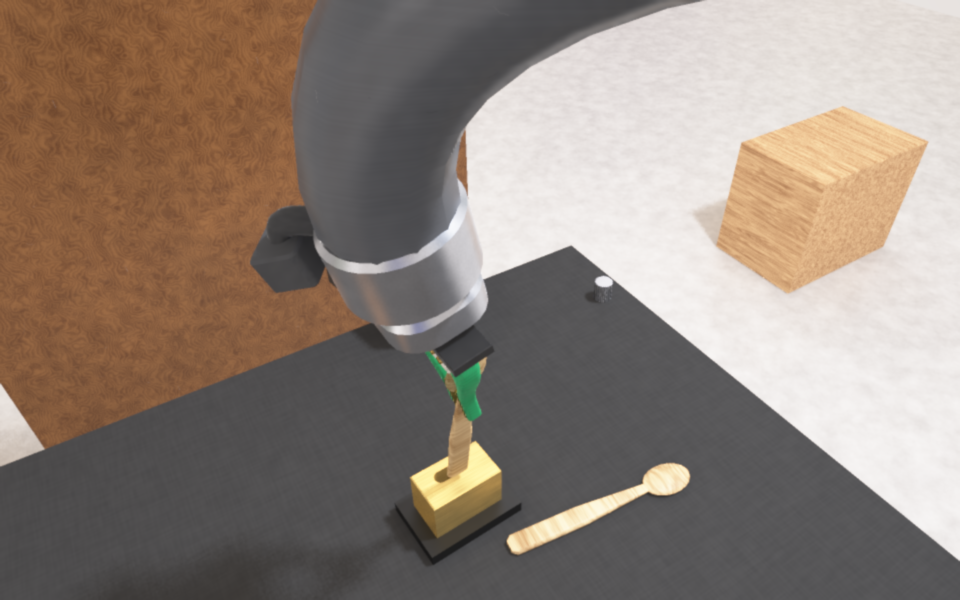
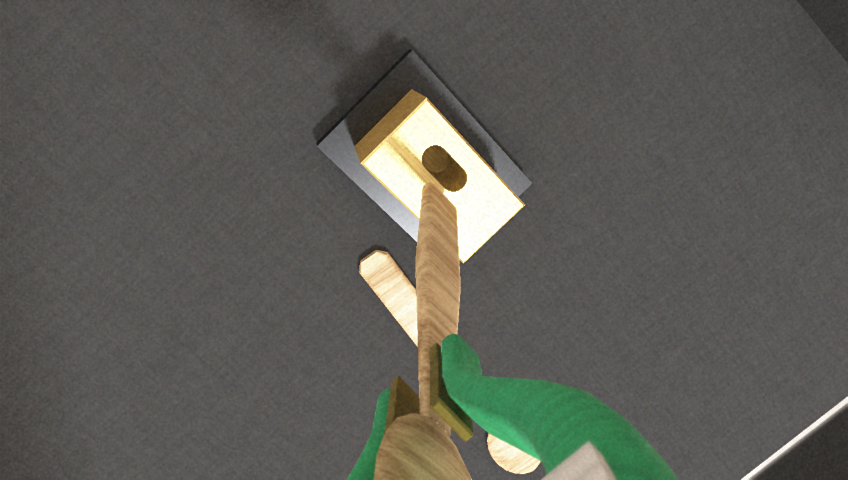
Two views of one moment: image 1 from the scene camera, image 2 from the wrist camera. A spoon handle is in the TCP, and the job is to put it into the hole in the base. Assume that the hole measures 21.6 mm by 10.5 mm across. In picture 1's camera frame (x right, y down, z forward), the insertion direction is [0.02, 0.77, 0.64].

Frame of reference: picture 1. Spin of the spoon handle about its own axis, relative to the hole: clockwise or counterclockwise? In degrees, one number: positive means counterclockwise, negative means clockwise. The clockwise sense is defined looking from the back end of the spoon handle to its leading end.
-2
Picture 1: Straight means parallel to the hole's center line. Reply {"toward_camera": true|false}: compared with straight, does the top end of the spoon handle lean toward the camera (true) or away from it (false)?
{"toward_camera": true}
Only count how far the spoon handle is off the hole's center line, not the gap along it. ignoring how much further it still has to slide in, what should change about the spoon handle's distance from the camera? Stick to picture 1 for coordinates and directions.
make it farther
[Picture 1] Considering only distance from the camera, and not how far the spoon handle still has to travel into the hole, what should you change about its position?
Move it farther from the camera
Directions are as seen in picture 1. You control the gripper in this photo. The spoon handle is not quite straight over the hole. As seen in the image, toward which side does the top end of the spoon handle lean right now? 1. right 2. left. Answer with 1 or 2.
1
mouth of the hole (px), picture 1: [446, 473]
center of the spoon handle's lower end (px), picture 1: [457, 472]
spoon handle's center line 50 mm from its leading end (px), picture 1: [460, 442]
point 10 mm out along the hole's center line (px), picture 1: [446, 465]
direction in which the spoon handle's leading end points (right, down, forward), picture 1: [-0.06, 0.61, 0.79]
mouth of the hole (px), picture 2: [444, 168]
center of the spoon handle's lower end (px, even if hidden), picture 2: [439, 196]
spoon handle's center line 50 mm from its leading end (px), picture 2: [438, 256]
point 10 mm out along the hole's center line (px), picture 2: [450, 174]
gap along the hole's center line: 7 mm
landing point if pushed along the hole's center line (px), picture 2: [436, 191]
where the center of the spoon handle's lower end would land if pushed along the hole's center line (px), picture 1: [457, 478]
